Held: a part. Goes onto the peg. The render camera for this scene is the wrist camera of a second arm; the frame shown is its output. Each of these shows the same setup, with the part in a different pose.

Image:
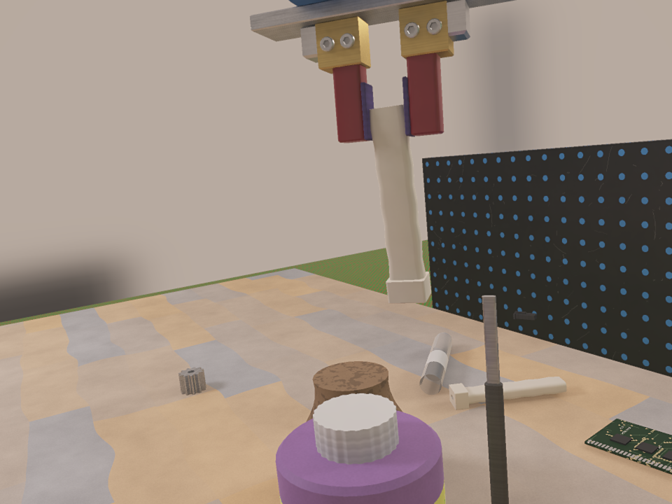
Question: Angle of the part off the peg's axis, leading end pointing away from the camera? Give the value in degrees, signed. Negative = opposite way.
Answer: +5
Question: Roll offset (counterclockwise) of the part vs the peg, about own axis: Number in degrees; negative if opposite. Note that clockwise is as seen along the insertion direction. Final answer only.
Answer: +2
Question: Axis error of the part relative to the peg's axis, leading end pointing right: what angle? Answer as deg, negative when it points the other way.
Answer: +2
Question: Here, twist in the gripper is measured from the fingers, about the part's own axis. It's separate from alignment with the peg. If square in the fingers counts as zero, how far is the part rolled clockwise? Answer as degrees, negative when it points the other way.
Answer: +1
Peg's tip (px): (488, 296)
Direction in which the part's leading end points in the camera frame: [0.14, 0.96, 0.24]

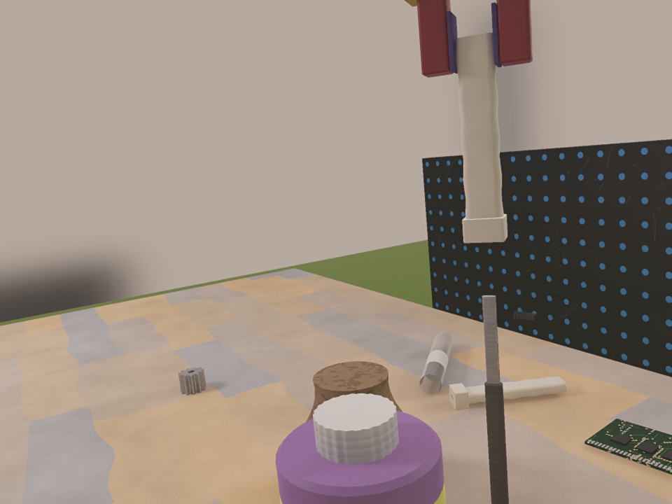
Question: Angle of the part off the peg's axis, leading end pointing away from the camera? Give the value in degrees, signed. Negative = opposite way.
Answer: 0
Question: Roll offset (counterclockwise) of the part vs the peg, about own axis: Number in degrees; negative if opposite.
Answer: 0
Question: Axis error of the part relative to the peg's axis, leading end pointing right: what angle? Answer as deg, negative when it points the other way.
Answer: 0
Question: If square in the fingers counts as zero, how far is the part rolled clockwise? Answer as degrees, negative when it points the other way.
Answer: 0
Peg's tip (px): (488, 296)
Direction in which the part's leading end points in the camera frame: [0.10, 0.98, 0.16]

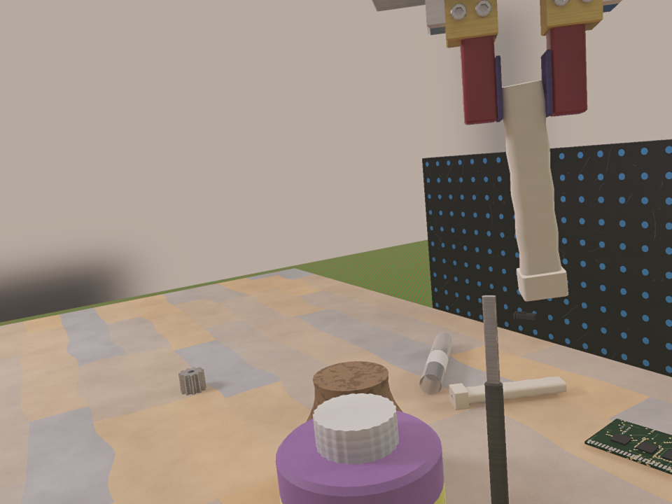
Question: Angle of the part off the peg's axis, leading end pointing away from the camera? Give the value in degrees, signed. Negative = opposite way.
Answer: +6
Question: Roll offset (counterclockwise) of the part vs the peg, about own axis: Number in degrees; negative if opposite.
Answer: +15
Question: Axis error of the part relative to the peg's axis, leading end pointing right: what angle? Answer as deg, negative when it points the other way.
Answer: +4
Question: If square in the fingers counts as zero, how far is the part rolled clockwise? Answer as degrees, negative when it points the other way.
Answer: -4
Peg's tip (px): (488, 296)
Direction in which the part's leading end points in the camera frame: [0.19, 0.95, 0.24]

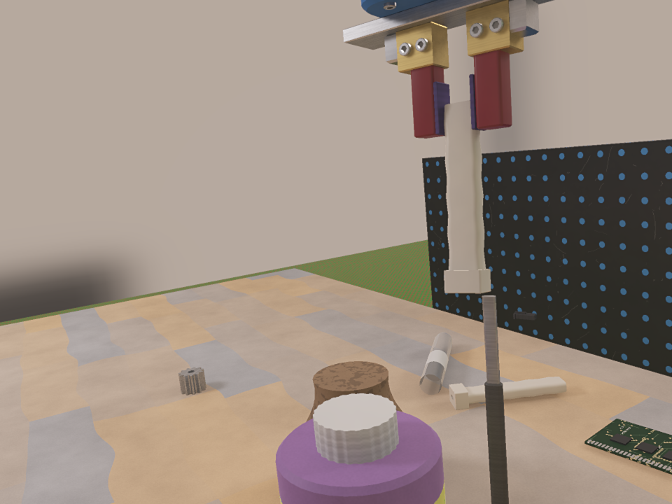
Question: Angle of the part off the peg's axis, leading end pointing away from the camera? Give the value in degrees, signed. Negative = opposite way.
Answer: -10
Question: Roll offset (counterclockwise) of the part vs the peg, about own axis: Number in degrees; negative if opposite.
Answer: -11
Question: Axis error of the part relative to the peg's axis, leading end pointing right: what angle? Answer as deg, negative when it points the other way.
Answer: -1
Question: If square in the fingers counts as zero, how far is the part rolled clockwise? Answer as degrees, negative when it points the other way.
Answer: -7
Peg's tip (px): (488, 296)
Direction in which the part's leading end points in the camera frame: [0.03, 1.00, -0.01]

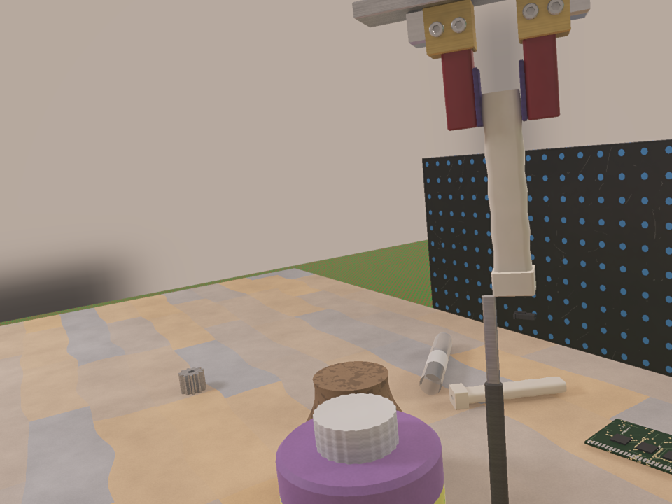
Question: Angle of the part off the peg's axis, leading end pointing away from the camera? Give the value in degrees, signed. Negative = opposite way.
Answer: +1
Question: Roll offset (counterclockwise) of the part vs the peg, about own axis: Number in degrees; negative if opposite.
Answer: +1
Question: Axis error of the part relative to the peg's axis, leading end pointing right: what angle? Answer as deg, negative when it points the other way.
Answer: +1
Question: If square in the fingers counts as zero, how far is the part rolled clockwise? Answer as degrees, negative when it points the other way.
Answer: +2
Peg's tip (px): (488, 296)
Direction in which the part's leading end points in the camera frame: [0.13, 0.98, 0.18]

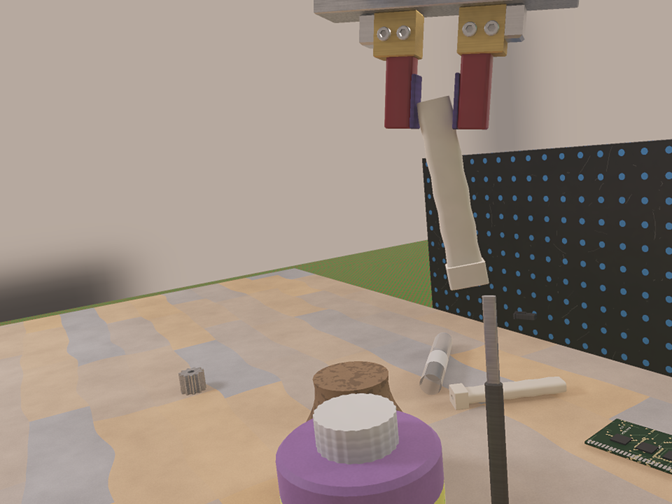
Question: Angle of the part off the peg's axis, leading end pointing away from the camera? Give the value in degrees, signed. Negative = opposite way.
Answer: -1
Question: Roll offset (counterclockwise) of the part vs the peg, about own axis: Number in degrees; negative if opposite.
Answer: +14
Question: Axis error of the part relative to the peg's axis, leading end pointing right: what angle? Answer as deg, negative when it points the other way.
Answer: +7
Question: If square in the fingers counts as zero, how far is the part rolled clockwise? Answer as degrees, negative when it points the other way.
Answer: -14
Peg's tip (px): (488, 296)
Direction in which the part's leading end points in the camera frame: [0.21, 0.97, 0.11]

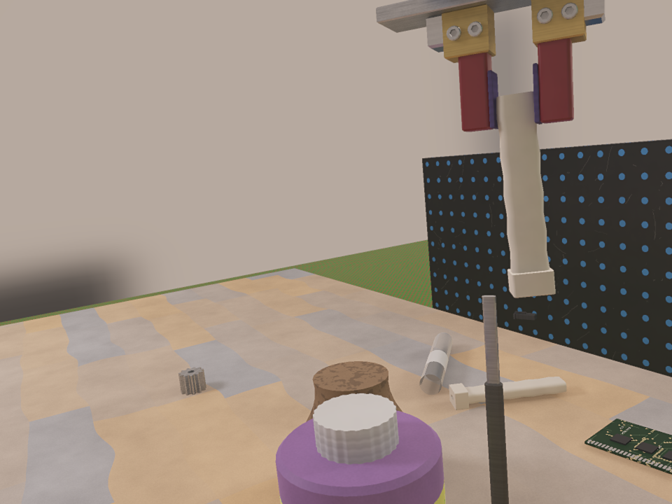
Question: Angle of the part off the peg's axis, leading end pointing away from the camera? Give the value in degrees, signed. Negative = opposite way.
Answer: -1
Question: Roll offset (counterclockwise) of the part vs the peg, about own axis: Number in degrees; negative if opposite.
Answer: +15
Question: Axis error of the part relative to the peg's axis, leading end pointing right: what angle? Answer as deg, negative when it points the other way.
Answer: +2
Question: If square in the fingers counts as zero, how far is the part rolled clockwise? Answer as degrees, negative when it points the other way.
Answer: -19
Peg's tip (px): (488, 296)
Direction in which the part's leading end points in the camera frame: [0.13, 0.98, 0.14]

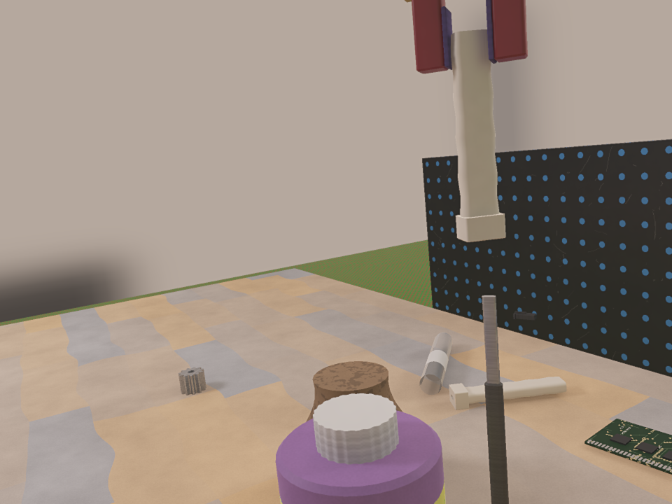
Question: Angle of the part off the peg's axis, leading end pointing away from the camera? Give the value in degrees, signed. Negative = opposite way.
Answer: 0
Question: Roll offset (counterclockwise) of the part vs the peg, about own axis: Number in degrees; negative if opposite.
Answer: +29
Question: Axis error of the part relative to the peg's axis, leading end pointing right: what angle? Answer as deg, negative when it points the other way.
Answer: 0
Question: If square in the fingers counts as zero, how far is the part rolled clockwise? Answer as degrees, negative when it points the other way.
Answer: -29
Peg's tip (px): (488, 296)
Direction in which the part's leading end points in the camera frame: [0.10, 0.98, 0.16]
